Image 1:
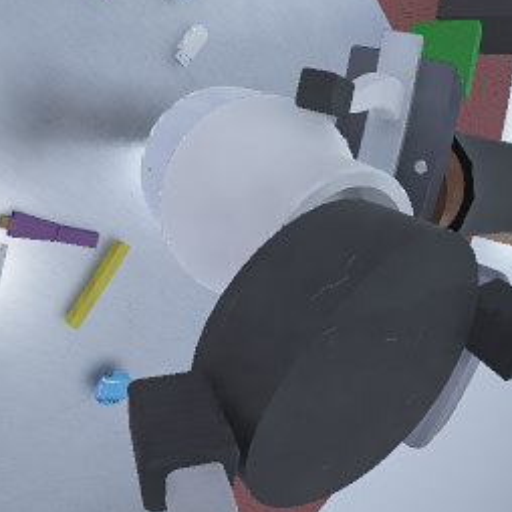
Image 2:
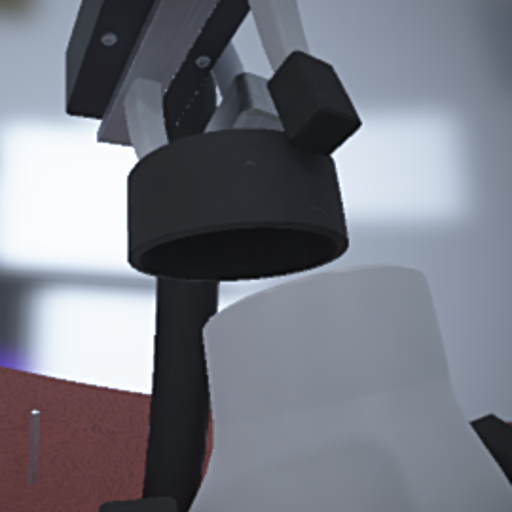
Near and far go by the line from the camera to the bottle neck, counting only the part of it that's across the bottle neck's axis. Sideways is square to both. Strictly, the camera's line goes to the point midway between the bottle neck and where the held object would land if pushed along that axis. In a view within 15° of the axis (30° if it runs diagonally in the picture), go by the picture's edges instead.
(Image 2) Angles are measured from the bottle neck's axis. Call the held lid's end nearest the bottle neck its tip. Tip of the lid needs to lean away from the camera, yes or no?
No
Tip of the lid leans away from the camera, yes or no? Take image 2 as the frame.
Yes
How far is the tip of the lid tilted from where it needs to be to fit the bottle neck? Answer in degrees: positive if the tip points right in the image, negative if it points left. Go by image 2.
-8°
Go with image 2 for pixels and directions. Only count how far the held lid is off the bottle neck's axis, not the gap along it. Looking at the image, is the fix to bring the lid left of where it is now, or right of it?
The fix is to bring it right.
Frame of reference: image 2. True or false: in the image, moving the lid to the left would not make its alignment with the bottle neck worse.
False
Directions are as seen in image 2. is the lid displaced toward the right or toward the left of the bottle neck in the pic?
toward the left
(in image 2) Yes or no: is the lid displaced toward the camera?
No
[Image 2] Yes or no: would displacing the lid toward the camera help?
Yes
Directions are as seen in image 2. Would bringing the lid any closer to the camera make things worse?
No
